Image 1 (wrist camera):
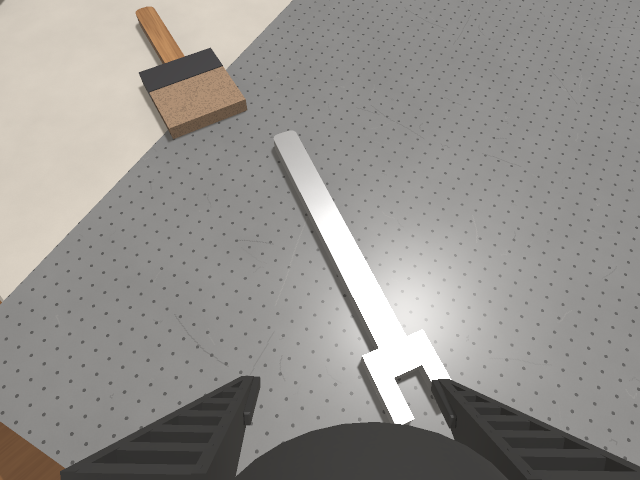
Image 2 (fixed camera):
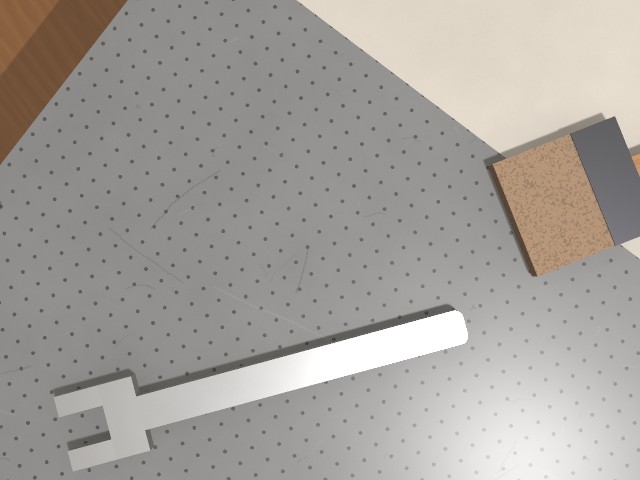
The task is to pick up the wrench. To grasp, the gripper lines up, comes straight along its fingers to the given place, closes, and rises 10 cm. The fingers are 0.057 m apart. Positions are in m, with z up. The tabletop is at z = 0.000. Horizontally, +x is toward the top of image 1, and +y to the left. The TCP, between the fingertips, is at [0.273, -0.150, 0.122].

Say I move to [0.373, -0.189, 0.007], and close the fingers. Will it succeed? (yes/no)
no

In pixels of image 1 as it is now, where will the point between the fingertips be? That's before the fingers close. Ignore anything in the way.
[389, 266]

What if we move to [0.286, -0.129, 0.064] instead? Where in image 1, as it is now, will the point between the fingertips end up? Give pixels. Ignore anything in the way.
[290, 381]

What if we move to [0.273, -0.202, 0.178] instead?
[587, 328]
